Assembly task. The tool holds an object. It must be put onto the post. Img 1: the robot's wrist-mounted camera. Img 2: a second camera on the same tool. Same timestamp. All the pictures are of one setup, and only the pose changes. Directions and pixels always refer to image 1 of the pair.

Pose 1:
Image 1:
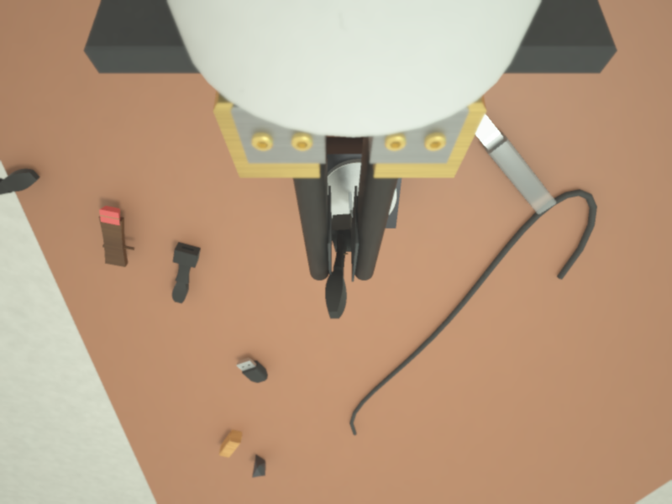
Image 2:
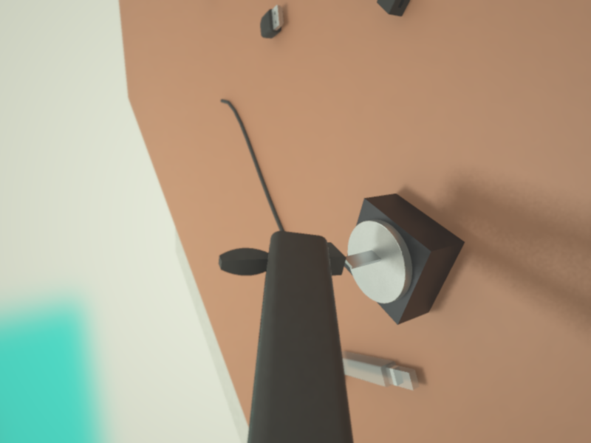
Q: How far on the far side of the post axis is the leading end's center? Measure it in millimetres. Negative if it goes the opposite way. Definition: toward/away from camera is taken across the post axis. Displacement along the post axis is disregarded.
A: 1

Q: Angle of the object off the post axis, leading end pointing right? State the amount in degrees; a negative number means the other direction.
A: 6

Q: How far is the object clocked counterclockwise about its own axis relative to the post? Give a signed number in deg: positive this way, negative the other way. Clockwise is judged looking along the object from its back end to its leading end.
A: 10
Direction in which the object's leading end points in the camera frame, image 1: [0.09, -0.73, 0.68]

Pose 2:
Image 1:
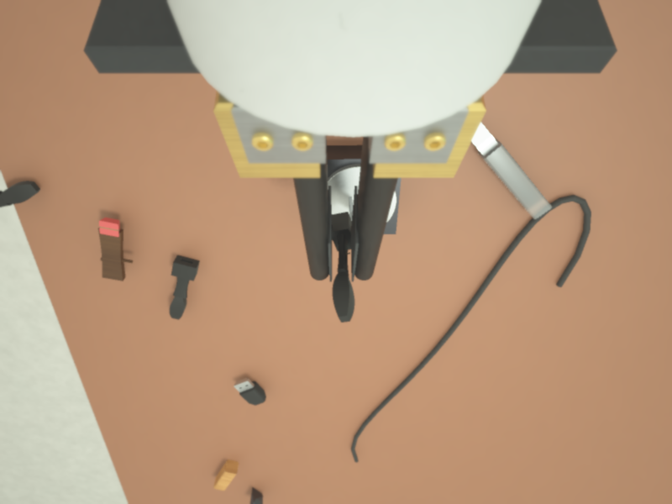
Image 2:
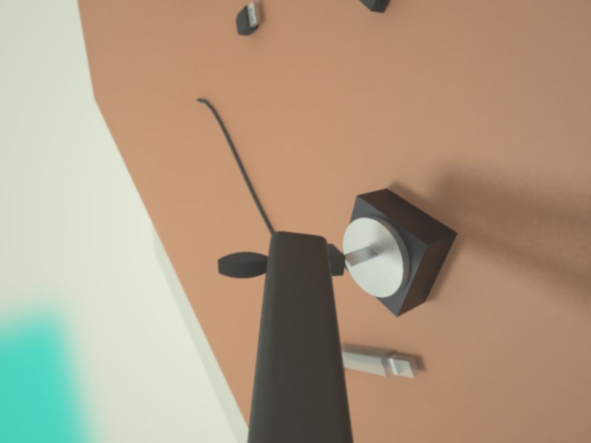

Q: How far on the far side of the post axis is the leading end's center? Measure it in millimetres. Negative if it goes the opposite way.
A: -2

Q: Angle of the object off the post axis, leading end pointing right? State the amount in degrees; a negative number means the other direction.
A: 3

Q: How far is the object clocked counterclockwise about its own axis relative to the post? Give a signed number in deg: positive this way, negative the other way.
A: 15
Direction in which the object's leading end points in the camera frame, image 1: [0.00, -0.78, 0.62]

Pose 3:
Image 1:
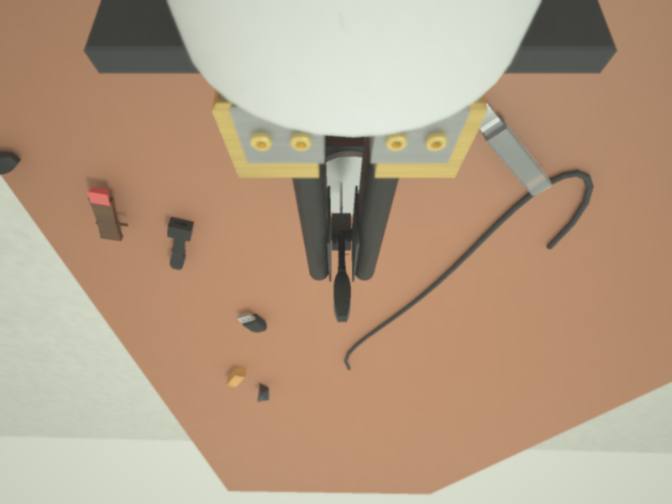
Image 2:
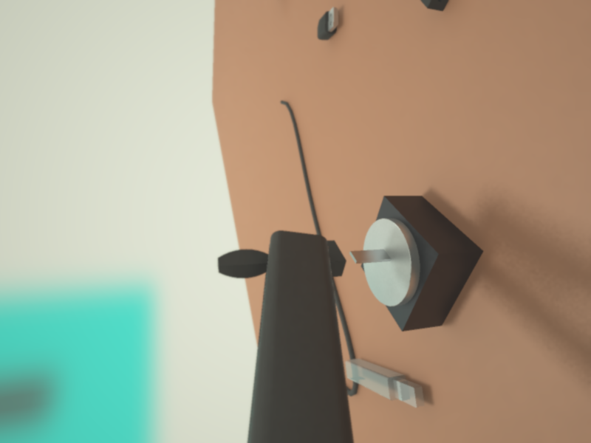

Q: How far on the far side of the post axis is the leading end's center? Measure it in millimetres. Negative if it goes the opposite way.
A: 0

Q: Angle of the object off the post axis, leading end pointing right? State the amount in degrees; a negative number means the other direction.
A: 0

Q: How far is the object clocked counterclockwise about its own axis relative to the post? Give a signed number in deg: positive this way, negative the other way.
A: 0
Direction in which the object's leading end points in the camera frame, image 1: [0.00, -0.78, 0.62]

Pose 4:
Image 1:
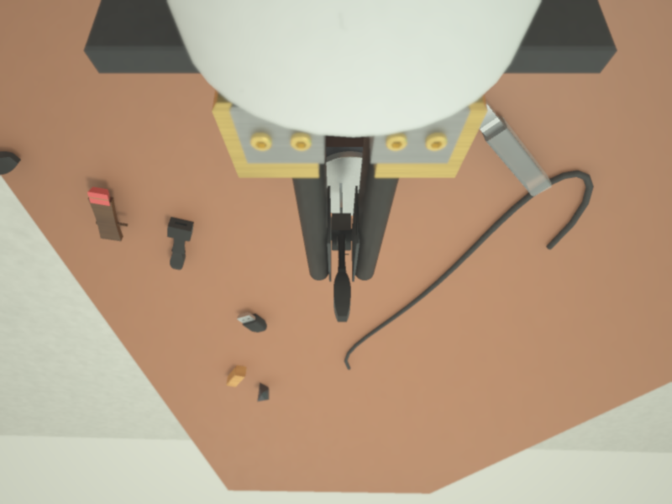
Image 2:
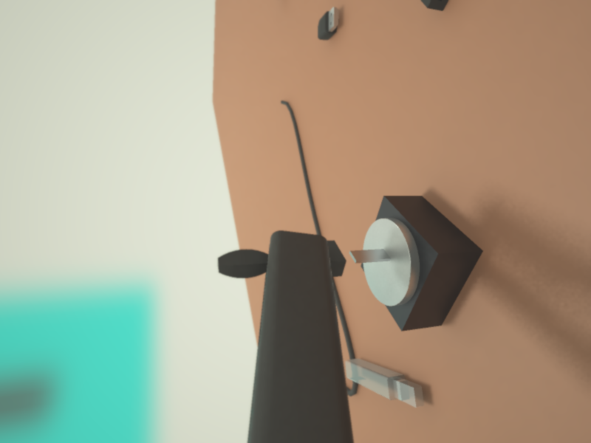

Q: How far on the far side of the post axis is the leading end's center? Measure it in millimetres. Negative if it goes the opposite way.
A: 0

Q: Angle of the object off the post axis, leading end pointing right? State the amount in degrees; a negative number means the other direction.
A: 0

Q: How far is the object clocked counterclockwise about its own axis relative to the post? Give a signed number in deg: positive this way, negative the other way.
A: 0
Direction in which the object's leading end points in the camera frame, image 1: [0.00, -0.78, 0.62]

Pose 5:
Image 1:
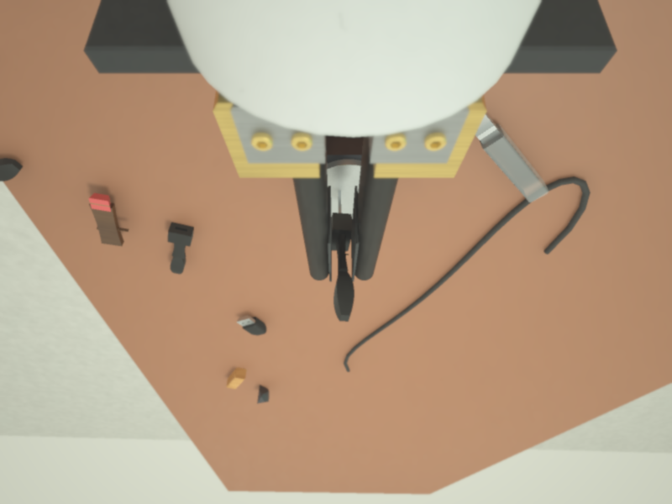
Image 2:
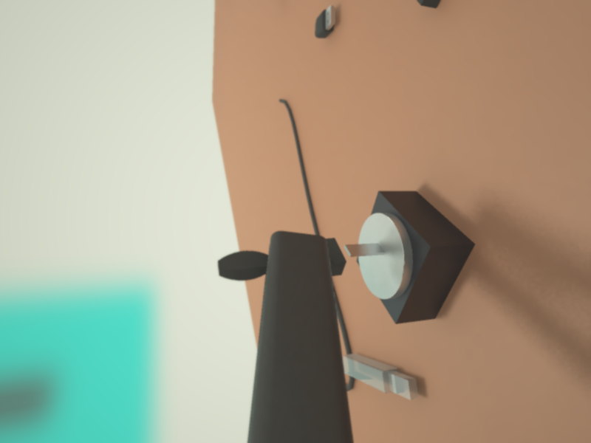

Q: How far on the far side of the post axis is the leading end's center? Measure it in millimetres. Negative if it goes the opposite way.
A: -3

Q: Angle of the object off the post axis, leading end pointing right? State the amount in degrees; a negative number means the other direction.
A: -2

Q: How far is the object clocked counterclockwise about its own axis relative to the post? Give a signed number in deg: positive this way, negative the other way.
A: -8
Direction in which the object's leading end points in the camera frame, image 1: [-0.03, -0.77, 0.64]
